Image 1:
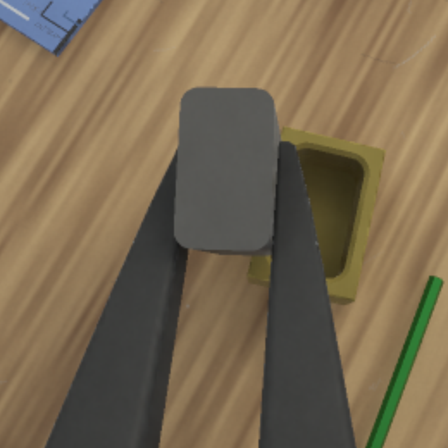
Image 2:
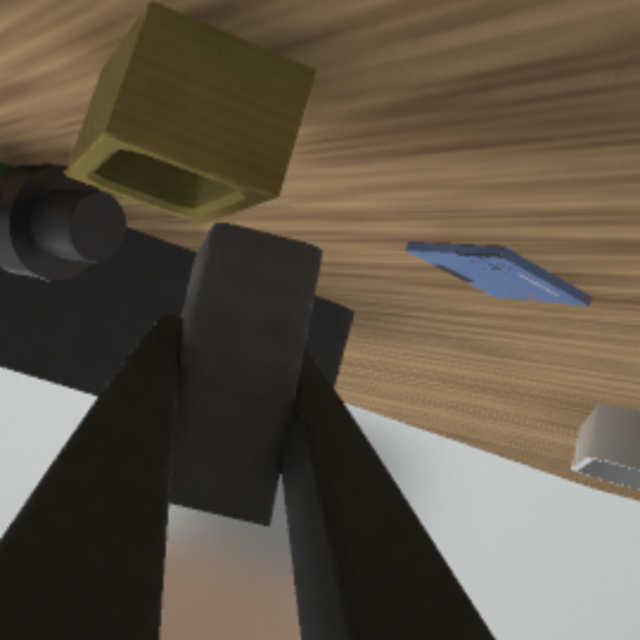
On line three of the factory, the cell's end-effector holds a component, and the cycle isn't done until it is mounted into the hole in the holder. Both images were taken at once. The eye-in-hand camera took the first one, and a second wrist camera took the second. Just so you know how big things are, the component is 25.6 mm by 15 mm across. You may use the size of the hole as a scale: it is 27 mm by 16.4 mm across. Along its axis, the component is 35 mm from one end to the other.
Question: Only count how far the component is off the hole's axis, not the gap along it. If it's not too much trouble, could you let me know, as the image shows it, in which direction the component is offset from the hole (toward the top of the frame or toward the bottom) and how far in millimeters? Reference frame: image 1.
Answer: Toward the top of the frame, 2.8 mm
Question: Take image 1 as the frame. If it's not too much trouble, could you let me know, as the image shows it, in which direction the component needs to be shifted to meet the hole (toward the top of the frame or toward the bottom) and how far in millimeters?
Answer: Toward the bottom of the frame, 2.8 mm
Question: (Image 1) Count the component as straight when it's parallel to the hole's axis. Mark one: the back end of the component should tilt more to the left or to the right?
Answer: right
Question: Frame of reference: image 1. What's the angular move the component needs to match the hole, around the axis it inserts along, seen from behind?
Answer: 11.2 degrees clockwise
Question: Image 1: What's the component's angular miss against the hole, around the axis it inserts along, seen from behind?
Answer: 11.2 degrees counterclockwise
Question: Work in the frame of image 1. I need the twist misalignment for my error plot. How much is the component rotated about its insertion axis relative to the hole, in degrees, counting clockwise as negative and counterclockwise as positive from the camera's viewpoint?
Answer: 11.2°
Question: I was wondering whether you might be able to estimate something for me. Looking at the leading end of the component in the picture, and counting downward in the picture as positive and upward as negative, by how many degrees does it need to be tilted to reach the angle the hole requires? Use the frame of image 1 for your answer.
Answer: +5.4°
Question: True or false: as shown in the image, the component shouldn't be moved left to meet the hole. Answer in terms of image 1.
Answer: True
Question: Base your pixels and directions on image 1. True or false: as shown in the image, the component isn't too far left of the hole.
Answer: False
